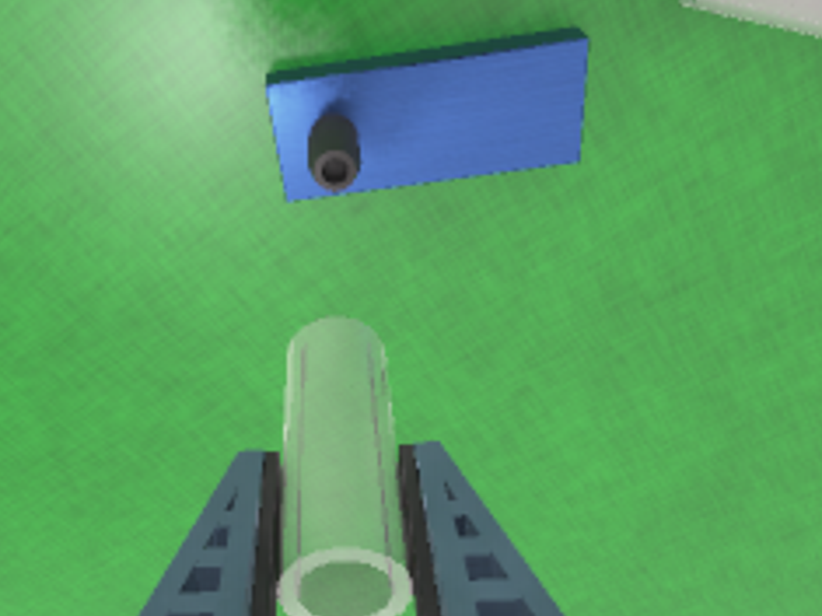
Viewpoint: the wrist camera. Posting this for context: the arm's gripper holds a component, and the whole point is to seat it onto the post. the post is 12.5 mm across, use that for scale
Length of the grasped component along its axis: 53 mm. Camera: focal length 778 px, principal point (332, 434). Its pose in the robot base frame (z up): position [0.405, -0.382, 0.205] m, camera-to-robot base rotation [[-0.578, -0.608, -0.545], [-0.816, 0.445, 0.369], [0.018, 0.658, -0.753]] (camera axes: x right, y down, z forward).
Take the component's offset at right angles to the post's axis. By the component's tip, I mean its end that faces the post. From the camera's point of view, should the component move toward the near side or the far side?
Toward the near side.

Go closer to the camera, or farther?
Closer.

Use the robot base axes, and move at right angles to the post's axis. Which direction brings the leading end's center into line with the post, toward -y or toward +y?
-y

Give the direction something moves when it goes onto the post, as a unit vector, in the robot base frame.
[0.00, 0.00, -1.00]

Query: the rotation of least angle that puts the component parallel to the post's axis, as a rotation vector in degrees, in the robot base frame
[0, 0, 0]

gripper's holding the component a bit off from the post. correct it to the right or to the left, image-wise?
to the right

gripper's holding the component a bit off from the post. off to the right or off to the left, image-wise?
to the left
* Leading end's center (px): (336, 357)
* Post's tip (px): (335, 171)
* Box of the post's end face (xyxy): [313, 150, 356, 191]
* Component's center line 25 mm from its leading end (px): (339, 448)
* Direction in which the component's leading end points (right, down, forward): [-0.02, -0.66, 0.75]
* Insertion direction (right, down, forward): [-0.02, -0.66, 0.75]
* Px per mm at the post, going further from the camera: 4.3
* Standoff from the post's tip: 56.5 mm
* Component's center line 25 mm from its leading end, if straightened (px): (339, 448)
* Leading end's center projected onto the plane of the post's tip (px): (331, 219)
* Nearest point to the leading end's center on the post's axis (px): (341, 302)
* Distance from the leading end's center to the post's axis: 11.7 mm
